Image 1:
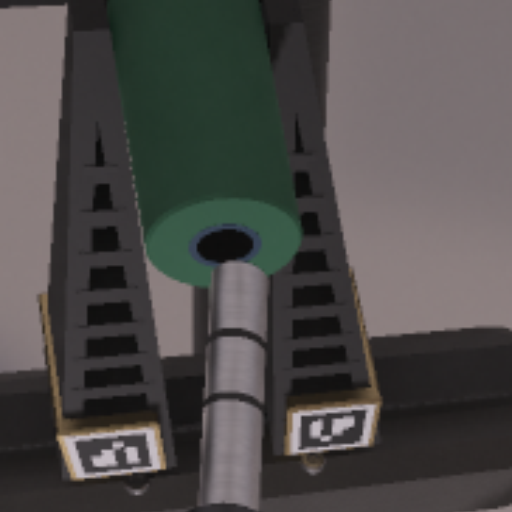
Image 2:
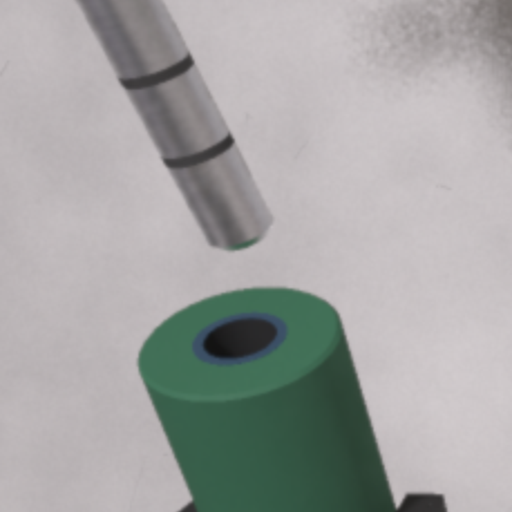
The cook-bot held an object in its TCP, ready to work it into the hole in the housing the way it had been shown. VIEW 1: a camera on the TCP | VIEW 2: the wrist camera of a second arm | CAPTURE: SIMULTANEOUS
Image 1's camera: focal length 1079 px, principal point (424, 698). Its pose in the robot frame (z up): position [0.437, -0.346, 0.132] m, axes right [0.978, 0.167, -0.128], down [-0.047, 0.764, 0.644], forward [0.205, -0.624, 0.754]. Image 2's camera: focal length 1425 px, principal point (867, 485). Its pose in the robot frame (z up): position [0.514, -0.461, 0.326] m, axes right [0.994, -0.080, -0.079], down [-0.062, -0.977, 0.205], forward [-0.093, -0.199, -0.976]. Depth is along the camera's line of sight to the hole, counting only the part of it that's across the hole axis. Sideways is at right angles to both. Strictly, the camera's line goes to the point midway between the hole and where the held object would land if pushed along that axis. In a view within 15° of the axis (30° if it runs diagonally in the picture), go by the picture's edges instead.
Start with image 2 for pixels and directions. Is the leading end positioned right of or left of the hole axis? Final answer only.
Right
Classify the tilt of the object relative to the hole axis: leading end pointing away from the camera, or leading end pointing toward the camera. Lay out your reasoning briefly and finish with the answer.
If it were straight, the object would be seen about 61° from end-on
It's seen about 70° from end-on
Its tail end leans 70 - 61 = 9° away from the camera, so its leading end points toward the camera
Answer: Toward
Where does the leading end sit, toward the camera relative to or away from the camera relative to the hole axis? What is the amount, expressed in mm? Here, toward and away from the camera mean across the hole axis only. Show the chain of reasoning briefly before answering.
Image 2: leading end at (245, 239), hole at (240, 338)
Image 1: leading end at (240, 272), hole at (225, 246)
Let g be the gap along the axis, d the offset away from image 2's camera, and s the offset to the right in image 2
s ≈ 3.3 mm
In image 2 it looks 8.8 mm out along the axis: 0.85 g + 0.53 d - 0.01 s = 8.8
In image 1 it looks 2.8 mm out along the axis: 0.84 g - 0.5 d - 0.2 s = 2.8
Solving: g = 7.2 mm, d = 5.1 mm
Answer: Away, 5.1 mm
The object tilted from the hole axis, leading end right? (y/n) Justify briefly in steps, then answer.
Leading end at (245, 239)
20 mm back along its center line: (138, 35)
If it were straight, that would be at (178, 36)
The difference has a component of 37.7 px left
At about 12.55 px/mm, that's 37.7 / 12.55 = 3.0 mm
Its tail end leans asin(3.0 / 20) = 9° that way, so its leading end points right
Answer: Yes
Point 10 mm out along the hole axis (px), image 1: (239, 324)
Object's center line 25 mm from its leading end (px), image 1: (230, 479)
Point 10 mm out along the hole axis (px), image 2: (208, 247)
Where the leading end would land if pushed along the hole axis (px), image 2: (266, 302)
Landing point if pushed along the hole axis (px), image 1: (229, 213)
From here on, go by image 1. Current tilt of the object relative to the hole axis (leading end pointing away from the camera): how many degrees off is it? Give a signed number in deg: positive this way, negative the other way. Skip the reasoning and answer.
5
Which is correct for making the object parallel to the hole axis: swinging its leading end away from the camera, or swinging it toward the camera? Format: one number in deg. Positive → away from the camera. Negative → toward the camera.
-5
